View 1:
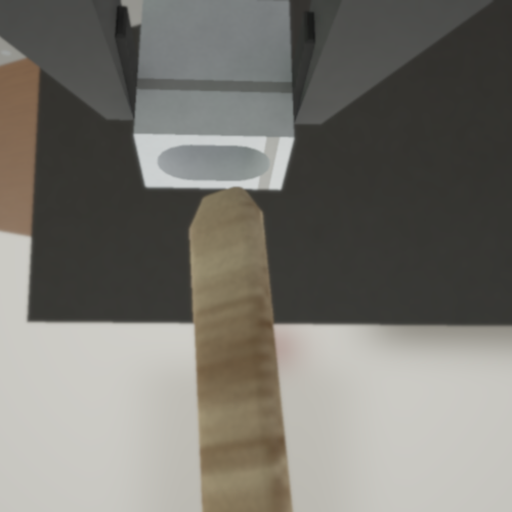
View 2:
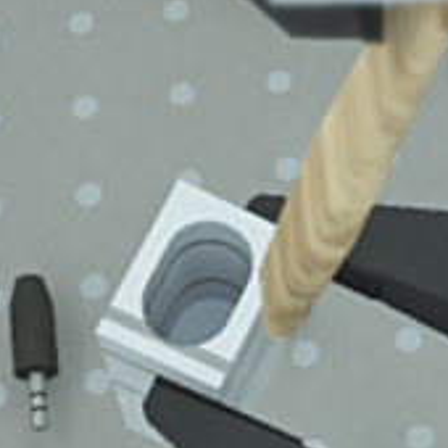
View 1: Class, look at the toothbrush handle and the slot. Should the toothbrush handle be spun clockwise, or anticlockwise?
clockwise
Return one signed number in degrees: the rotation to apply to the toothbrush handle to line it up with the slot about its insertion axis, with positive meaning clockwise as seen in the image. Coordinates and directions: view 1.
32
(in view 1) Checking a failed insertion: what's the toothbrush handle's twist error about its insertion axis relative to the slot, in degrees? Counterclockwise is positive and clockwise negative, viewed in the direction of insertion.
32°
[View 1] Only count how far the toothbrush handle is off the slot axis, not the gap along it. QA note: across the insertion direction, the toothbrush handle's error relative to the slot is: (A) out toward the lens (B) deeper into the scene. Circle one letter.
A
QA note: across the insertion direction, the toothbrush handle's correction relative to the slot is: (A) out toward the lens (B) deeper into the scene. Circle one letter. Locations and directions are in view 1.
B
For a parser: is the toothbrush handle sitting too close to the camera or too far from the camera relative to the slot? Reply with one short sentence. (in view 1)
It is too close to the camera.
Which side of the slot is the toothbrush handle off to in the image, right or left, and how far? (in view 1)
Right, 1.4 mm
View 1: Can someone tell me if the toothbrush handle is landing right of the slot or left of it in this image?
It's landing right of it.
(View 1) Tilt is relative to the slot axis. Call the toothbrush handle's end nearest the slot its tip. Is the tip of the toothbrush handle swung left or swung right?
It's swung left.
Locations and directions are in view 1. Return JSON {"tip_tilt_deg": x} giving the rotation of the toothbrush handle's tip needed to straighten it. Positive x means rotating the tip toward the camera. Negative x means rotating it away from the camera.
{"tip_tilt_deg": 6}
